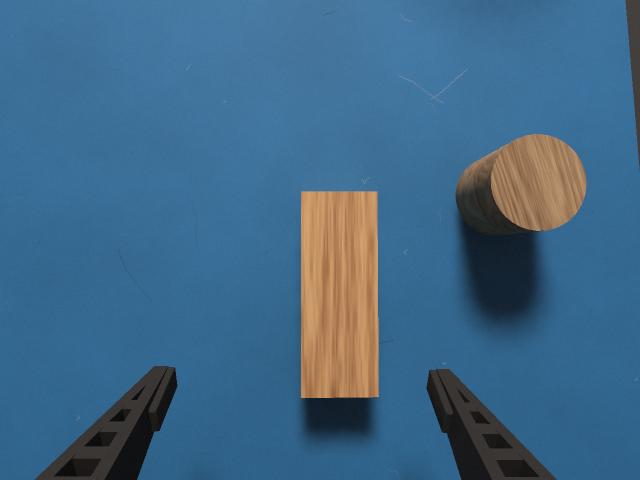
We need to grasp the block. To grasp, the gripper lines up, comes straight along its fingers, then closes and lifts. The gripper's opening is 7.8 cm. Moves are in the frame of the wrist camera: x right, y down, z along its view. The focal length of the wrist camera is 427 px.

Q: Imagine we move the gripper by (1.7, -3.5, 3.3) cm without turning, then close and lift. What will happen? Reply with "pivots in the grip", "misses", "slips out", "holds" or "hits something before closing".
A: holds

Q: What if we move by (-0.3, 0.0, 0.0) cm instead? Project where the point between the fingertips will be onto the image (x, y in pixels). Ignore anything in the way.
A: (294, 377)

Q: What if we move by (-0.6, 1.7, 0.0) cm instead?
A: (284, 432)
